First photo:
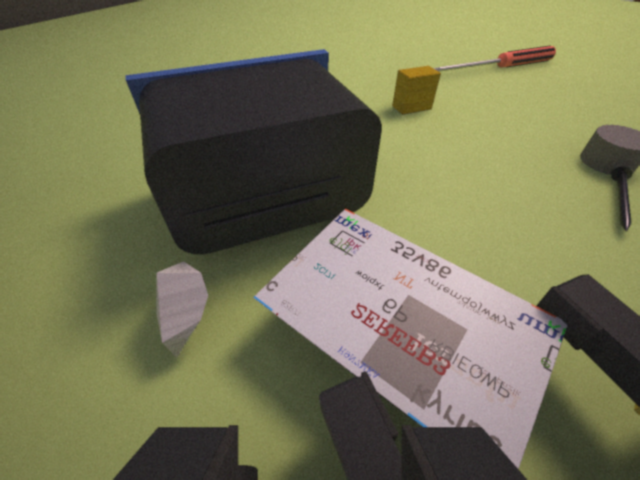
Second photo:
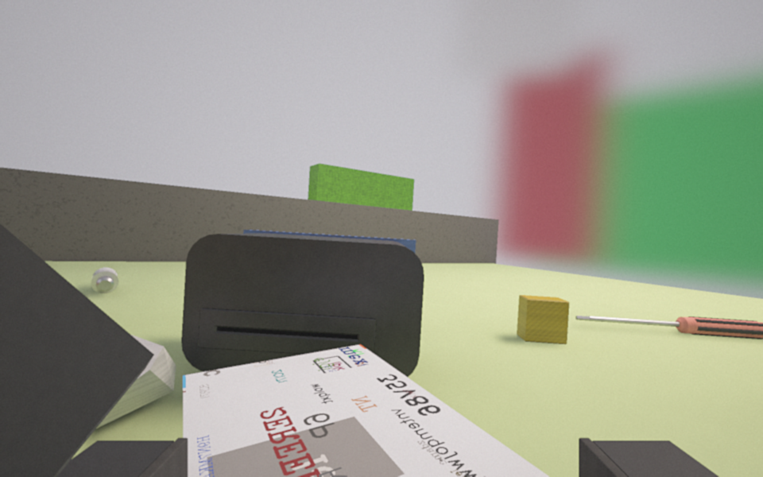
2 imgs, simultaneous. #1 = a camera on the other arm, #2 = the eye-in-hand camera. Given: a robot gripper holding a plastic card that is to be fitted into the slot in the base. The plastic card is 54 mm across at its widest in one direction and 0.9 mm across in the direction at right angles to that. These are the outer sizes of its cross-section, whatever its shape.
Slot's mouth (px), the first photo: (269, 209)
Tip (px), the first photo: (304, 249)
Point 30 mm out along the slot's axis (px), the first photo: (292, 258)
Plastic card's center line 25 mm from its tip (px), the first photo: (358, 282)
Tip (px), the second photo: (281, 359)
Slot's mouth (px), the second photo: (286, 333)
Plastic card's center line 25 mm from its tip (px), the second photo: (305, 393)
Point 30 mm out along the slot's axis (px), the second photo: (260, 361)
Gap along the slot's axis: 2.70 cm
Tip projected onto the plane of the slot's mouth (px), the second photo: (301, 335)
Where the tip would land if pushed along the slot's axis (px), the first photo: (282, 206)
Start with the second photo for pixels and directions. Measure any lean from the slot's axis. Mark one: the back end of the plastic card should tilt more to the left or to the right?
left
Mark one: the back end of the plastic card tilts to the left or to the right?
right
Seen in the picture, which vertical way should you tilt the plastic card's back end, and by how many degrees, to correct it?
Up, 2°
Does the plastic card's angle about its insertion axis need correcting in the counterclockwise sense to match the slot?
No.
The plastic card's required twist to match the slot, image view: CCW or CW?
CW
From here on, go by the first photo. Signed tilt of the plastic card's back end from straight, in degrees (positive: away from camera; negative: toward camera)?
+8°
